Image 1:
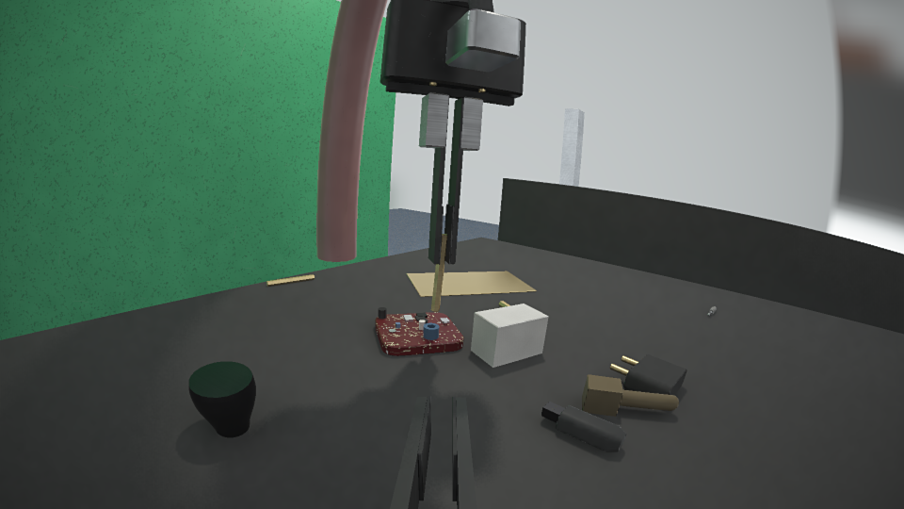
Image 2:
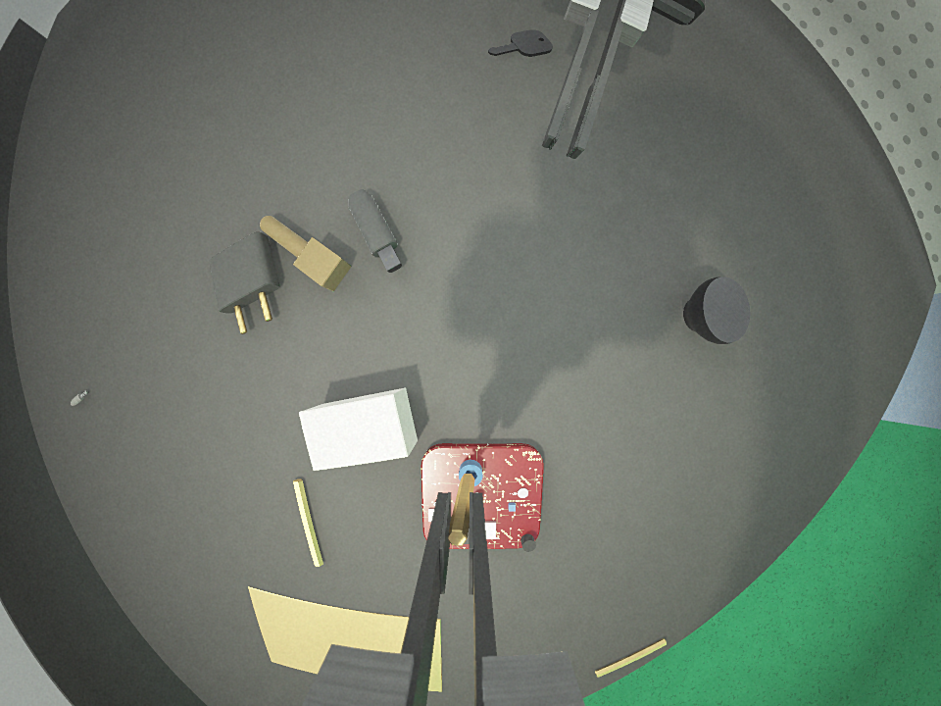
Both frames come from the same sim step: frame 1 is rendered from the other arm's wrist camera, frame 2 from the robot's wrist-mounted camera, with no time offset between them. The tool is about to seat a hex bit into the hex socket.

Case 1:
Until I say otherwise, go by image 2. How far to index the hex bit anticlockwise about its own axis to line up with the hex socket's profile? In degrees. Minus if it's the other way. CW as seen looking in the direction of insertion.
0
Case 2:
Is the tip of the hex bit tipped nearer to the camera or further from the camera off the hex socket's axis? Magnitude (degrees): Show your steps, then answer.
Tip at (467, 479)
50 mm back along its center line: (458, 527)
If it were straight, that would be at (466, 528)
The difference has a component of 0.2 px nearer to the camera
At about 2.62 px/mm, that's 0.2 / 2.62 = 0.1 mm
Its rear end leans asin(0.1 / 50) = 0° that way
=> 0 deg
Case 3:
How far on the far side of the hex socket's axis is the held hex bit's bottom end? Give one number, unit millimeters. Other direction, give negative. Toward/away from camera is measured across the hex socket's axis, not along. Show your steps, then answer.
Image 2: tip at (467, 479), hex socket at (470, 475)
Image 1: tip at (435, 310), hex socket at (431, 326)
Let g be the gap along the axis, d the offset away from image 2's camera, and s the offset to the right in image 2
s ≈ -1.3 mm
In image 2 it looks 1.5 mm out along the axis: 0.32 g + 0.95 d + 0.01 s = 1.5
In image 1 it looks 11.8 mm out along the axis: 0.91 g + 0.4 d - 0.12 s = 11.8
Solving: g = 14.2 mm, d = -3.2 mm
=> -3.2
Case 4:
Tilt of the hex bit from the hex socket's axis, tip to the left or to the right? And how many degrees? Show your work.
Tip at (467, 479)
50 mm back along its center line: (458, 527)
If it were straight, that would be at (466, 528)
The difference has a component of 8.0 px to the left
At about 3.05 px/mm, that's 8.0 / 3.05 = 2.6 mm
Its rear end leans asin(2.6 / 50) = 3° that way, so its tip points to the right
=> right, 3 deg
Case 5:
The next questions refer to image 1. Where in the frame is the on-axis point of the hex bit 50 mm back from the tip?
(442, 244)
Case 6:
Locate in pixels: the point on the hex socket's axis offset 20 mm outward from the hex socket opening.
(432, 301)
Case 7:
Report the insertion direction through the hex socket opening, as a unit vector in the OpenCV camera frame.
[-0.07, 0.97, 0.23]
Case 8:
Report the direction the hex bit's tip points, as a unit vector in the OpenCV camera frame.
[-0.12, 0.97, 0.22]
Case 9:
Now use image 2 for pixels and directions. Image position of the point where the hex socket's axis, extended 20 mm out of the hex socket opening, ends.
(470, 490)
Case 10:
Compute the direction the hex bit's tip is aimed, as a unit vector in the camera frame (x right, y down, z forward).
[0.05, 0.00, 1.00]
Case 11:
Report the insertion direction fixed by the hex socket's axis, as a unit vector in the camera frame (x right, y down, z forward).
[0.00, 0.00, 1.00]
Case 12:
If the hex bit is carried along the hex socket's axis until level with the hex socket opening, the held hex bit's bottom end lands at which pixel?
(468, 469)
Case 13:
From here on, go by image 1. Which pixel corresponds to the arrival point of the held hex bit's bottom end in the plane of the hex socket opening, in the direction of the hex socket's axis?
(434, 327)
